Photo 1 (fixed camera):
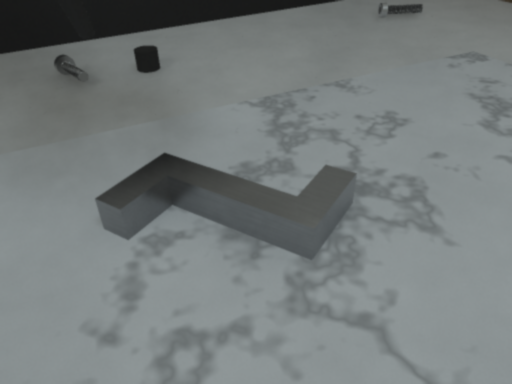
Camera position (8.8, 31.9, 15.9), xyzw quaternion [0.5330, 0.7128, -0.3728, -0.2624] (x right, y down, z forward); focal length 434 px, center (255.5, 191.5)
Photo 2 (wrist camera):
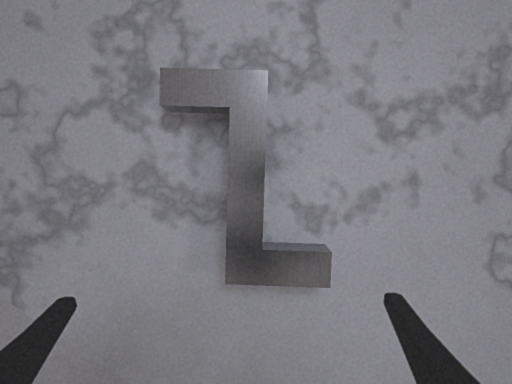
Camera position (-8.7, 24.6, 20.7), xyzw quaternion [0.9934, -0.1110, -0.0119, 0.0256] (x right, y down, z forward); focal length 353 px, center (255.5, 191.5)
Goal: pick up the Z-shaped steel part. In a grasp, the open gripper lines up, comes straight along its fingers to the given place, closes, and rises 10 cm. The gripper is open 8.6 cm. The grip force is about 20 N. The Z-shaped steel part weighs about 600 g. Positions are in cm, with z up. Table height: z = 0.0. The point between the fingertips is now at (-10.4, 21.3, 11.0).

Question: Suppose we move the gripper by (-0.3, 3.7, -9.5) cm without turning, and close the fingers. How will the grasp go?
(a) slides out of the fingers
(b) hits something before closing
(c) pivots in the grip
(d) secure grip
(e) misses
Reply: d

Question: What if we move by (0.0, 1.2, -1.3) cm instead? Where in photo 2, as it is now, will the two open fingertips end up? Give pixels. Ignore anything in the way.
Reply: (87, 249) and (361, 245)

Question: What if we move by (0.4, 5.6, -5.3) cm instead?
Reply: (119, 126) and (322, 122)
